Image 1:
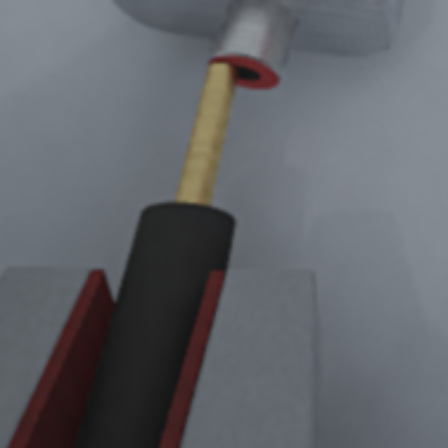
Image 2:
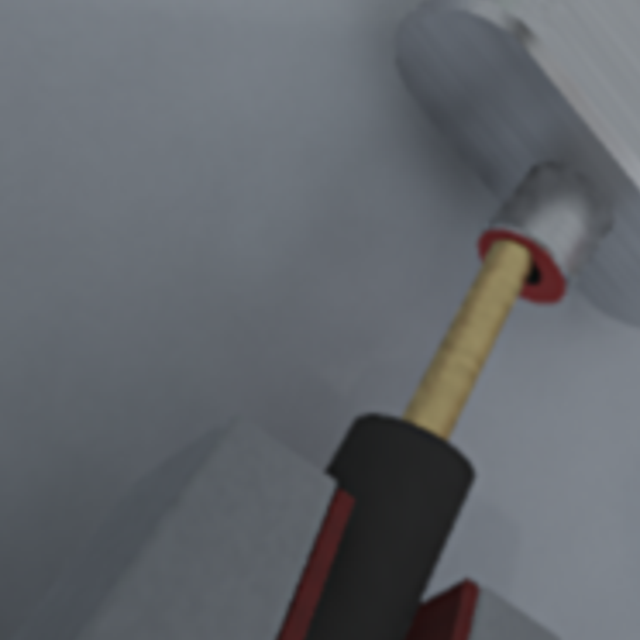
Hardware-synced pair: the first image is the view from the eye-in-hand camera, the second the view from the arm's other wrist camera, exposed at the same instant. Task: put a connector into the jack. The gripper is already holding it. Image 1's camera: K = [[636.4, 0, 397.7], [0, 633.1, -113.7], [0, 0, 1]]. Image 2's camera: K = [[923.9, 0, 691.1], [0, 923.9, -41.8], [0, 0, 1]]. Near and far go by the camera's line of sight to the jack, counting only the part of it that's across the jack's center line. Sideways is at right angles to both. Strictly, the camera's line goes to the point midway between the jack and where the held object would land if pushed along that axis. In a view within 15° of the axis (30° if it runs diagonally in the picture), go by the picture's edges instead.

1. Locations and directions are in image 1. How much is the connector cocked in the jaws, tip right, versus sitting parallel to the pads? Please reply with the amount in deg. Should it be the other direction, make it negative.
0
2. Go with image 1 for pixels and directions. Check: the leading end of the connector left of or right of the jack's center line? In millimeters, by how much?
Left, 2.6 mm
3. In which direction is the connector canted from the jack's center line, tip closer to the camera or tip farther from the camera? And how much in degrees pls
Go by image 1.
Farther, 6 degrees
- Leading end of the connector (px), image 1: [223, 67]
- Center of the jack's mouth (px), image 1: [244, 73]
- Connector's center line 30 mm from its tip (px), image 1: [157, 356]
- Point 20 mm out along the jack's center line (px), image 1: [186, 244]
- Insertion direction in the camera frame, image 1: [0.15, -0.74, 0.66]
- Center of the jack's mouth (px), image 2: [521, 267]
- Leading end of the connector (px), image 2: [515, 249]
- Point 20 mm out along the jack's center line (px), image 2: [374, 472]
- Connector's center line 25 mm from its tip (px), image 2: [362, 553]
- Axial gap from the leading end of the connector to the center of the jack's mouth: 0.4 mm
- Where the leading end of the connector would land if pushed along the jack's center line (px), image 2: [517, 246]
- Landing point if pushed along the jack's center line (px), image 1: [224, 64]
